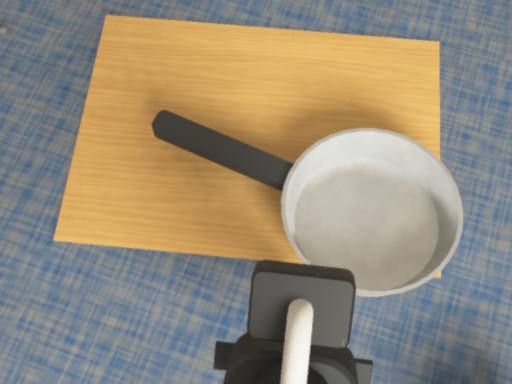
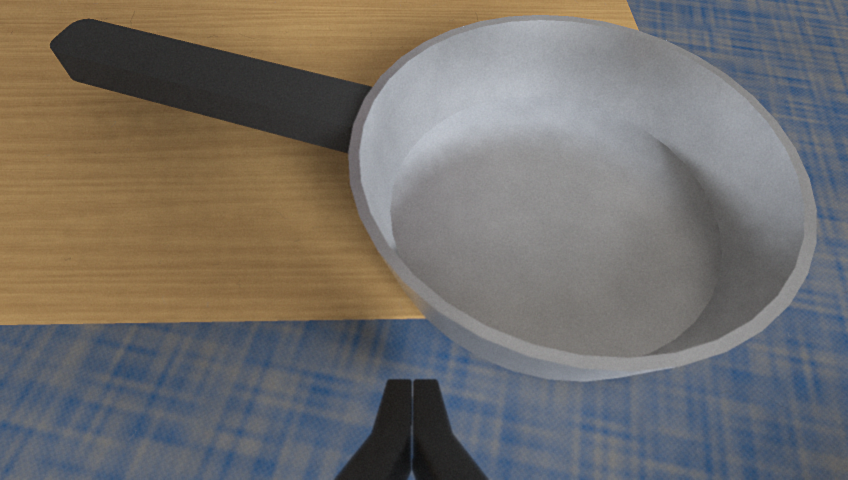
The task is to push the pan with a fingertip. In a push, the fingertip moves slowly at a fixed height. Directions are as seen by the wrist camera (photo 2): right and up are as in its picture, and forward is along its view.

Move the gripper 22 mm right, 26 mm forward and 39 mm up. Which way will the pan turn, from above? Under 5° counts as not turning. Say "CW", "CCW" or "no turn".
no turn

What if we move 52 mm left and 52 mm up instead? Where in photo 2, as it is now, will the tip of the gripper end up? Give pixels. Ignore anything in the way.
(225, 211)
